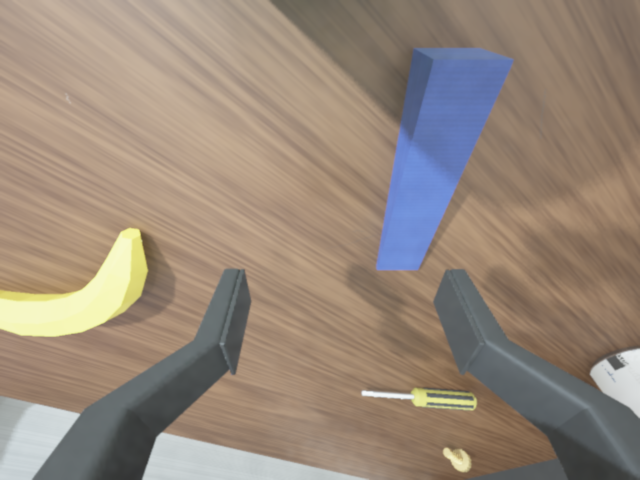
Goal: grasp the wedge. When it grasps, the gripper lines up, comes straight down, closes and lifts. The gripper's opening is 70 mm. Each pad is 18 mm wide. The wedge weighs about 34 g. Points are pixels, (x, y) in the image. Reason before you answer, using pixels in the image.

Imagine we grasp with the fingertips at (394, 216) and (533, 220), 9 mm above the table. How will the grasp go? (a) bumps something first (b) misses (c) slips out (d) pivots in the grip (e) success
Way in: a finger hits the wedge at (393, 206).
Answer: a
